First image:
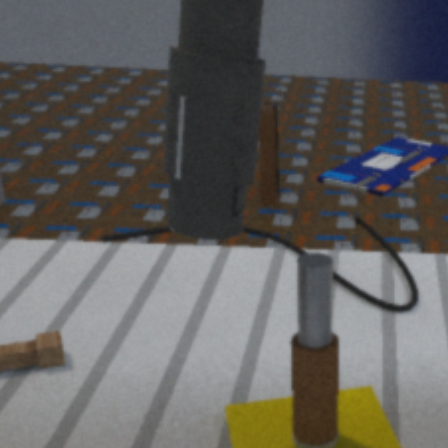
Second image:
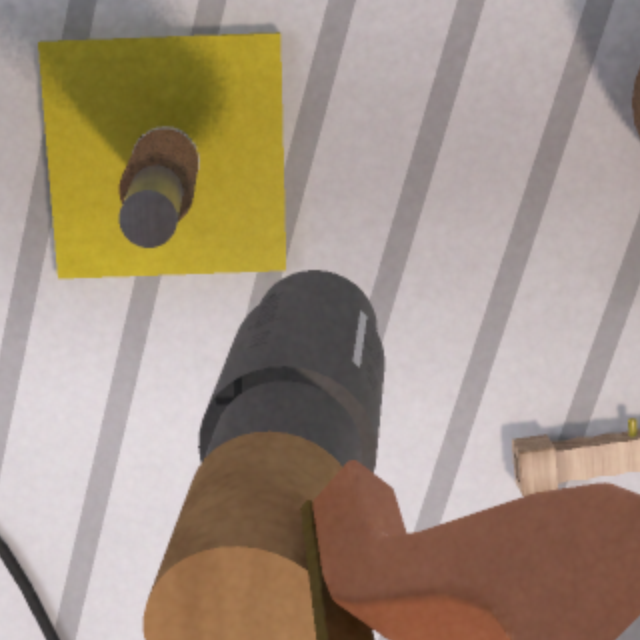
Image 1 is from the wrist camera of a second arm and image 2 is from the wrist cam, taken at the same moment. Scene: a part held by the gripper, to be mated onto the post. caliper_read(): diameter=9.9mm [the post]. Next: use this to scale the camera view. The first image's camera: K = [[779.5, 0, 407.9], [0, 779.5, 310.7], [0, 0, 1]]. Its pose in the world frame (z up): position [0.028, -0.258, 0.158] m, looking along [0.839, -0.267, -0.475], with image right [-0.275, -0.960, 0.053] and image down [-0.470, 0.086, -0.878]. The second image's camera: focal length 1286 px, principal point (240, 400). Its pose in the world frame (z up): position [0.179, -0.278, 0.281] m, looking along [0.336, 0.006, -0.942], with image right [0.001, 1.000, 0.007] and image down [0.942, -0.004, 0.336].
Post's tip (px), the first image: (314, 260)
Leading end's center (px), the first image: (205, 227)
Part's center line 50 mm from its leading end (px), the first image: (219, 46)
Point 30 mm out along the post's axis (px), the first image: (314, 155)
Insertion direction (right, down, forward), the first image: [-0.05, 0.88, 0.47]
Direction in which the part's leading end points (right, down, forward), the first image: [-0.17, 0.91, 0.37]
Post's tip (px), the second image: (148, 219)
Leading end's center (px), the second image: (315, 328)
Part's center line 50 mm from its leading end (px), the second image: (285, 456)
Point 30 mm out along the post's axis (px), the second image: (135, 260)
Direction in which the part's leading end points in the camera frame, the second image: [0.14, -0.40, 0.91]
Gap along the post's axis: 4.0 mm
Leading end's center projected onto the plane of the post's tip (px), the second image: (314, 321)
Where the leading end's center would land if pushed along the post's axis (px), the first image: (206, 240)

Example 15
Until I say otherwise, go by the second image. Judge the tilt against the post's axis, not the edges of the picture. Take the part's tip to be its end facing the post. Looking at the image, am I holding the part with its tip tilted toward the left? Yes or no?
No

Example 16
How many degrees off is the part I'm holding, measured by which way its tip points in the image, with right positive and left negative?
8.2°

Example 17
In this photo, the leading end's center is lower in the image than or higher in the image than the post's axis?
Lower

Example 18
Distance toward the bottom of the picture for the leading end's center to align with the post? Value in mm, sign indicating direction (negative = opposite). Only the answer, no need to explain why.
-18.0

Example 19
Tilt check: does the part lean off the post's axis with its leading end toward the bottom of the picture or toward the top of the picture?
Up

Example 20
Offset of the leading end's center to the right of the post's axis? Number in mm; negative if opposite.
28.4

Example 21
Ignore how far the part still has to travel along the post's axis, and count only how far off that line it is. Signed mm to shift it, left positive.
28.4 mm
